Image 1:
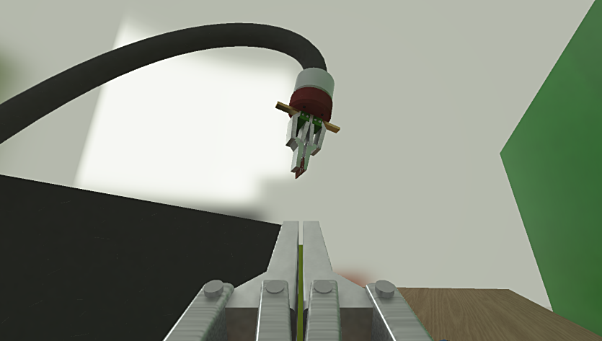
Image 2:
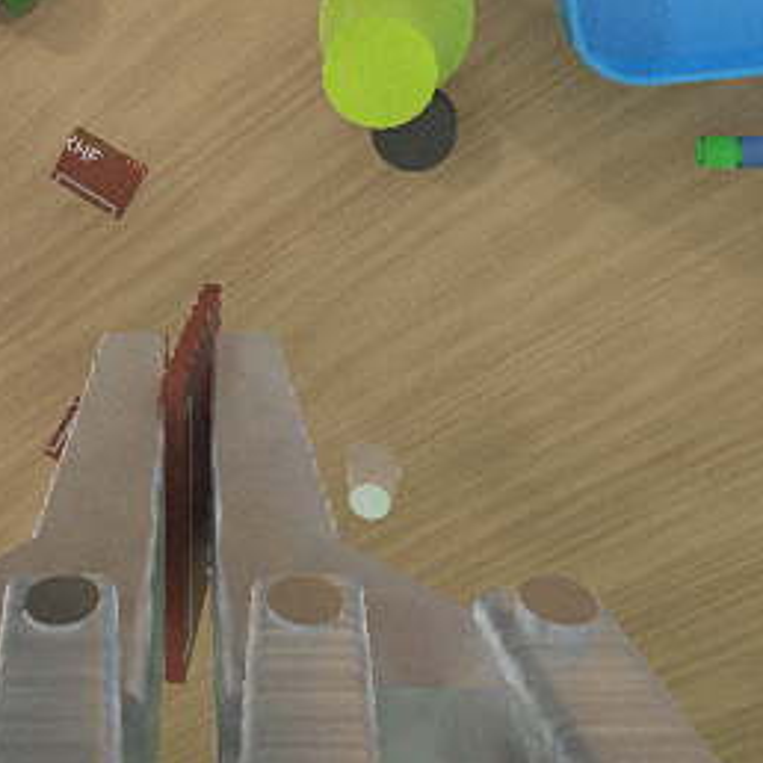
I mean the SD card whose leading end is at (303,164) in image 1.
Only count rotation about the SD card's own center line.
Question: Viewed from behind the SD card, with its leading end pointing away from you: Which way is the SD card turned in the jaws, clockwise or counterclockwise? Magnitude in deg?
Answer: 9° clockwise
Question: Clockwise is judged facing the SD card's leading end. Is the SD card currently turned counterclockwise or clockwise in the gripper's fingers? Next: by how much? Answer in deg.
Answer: 9° counterclockwise
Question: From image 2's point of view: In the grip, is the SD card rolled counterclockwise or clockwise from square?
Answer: Clockwise
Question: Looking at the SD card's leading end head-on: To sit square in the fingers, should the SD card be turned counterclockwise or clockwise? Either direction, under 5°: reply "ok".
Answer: Clockwise
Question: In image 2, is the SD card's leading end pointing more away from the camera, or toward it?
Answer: Away
